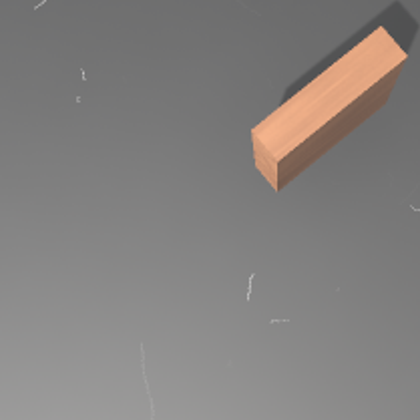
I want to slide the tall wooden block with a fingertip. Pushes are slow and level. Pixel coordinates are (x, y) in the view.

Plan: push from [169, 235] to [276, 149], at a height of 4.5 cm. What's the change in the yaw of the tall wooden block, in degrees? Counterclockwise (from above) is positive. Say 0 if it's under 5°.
0

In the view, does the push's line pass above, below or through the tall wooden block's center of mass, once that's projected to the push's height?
Through it

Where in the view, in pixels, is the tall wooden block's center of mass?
[325, 115]

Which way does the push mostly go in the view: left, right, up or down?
right
